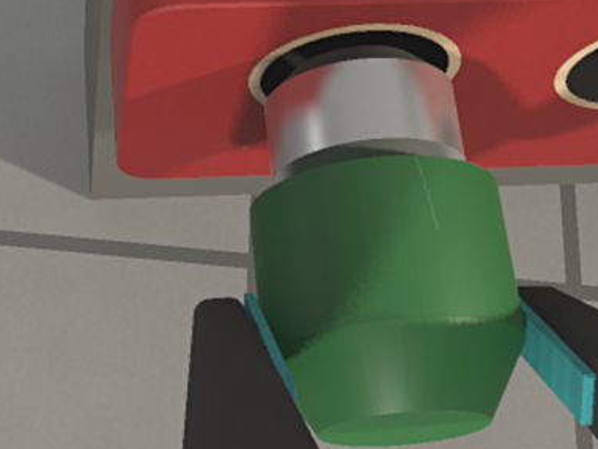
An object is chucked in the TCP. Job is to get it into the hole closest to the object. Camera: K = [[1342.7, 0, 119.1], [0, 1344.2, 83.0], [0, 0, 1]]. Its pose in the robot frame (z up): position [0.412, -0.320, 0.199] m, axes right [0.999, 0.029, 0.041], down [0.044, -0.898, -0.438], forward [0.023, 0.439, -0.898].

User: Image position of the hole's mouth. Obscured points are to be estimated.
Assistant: (353, 74)
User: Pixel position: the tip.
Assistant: (353, 75)
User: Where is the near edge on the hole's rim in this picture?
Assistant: (347, 31)
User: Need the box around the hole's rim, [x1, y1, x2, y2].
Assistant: [259, 29, 448, 113]
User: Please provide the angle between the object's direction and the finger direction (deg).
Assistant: 52
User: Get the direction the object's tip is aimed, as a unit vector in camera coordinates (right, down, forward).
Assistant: [-0.05, -0.90, 0.44]
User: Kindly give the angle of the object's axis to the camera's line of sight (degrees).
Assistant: 65
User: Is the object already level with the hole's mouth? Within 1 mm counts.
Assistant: Yes
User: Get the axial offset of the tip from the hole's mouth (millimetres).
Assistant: 0.2
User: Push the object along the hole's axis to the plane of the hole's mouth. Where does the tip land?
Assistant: (353, 74)
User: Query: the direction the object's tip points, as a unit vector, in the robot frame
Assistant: [-0.08, 1.00, 0.00]
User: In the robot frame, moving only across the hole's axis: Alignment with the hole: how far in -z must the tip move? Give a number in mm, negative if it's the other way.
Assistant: 0.0
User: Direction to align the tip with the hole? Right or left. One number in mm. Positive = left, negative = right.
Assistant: 0.0
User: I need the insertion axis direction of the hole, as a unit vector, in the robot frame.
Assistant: [-0.08, 1.00, 0.00]
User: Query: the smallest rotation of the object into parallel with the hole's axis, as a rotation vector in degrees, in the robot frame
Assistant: [0, 0, 0]
